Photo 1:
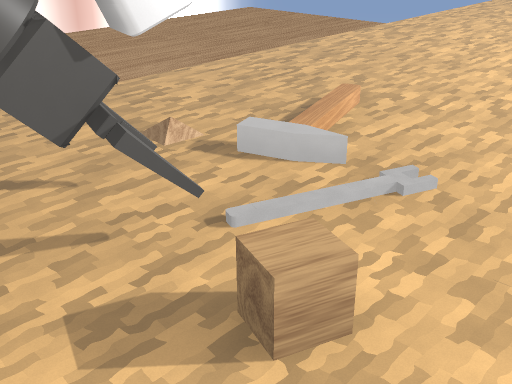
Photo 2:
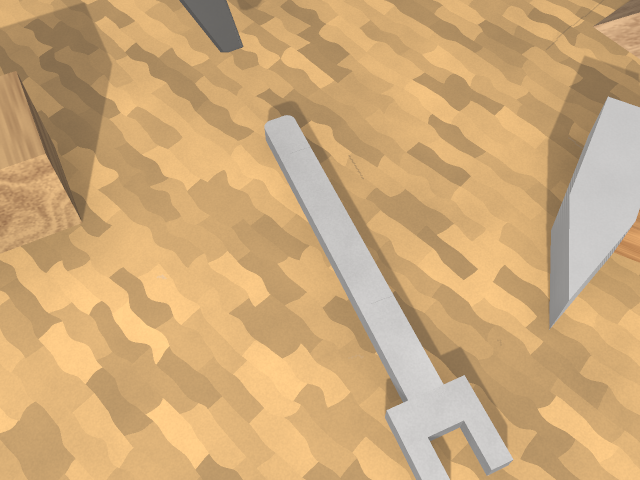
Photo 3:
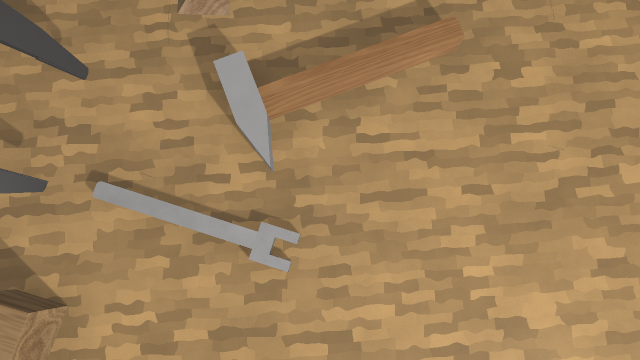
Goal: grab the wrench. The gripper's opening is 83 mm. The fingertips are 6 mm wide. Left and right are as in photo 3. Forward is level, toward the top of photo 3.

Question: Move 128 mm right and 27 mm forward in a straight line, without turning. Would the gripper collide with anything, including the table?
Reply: No
